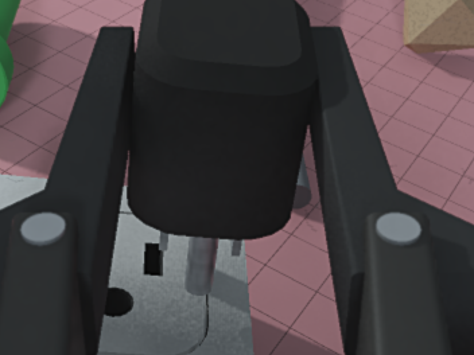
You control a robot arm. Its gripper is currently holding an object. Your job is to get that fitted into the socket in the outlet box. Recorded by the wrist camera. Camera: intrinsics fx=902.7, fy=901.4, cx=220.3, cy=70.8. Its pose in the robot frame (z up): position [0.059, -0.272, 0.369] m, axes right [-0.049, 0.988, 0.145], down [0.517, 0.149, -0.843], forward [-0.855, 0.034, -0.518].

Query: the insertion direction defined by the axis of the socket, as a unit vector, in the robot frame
[0.00, 0.00, -1.00]
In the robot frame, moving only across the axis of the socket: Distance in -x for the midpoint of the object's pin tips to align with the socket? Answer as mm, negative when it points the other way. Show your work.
Move right ≈ -13.8 mm, along [0.00, 1.00, 0.00]
Move away from the camera ≈ -1.2 mm, along [-1.00, 0.00, 0.00]
x: -13.8 × 0.0 + -1.2 × -1.0 = 1.2 mm
Final answer: -1.2
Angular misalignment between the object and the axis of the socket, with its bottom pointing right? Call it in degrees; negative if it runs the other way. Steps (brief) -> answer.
Bottom at (198, 262)
30 mm back along its center line: (216, 120)
If it were straight, that would be at (224, 121)
The difference has a component of 8.0 px left
At about 6.43 px/mm, that's 8.0 / 6.43 = 1.2 mm
Its tail end leans asin(1.2 / 30) = 2° that way, so its bottom points right
Final answer: 2
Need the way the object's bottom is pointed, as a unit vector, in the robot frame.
[0.00, 0.04, -1.00]
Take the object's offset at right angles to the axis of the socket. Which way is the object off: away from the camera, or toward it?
away
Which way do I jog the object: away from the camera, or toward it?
toward
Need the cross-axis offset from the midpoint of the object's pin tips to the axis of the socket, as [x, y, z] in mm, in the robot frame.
[1.2, -13.8, 0.0]
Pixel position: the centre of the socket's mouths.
(116, 276)
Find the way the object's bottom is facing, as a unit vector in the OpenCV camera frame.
[-0.10, 0.85, 0.52]
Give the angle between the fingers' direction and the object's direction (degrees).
89
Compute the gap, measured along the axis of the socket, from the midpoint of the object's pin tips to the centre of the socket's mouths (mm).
4.8
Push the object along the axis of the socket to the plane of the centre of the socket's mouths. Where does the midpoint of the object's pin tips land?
(195, 282)
